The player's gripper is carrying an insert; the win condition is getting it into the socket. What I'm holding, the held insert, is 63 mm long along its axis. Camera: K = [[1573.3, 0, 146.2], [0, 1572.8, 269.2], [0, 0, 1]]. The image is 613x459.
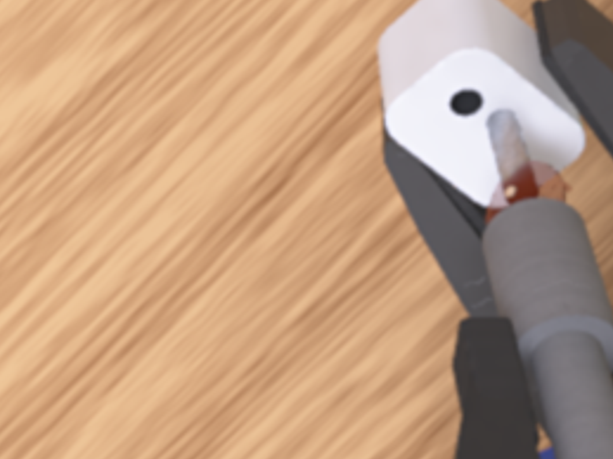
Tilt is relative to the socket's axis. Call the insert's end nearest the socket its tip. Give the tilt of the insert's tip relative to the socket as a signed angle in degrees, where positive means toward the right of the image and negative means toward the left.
-2°

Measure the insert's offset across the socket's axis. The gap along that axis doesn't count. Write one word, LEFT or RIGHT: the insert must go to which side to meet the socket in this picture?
LEFT

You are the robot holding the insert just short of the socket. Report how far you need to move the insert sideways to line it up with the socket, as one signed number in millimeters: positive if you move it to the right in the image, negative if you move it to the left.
-3.6 mm

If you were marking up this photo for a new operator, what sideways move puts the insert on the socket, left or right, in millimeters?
Left, 3.6 mm

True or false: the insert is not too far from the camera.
False

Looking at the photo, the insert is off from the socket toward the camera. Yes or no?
No
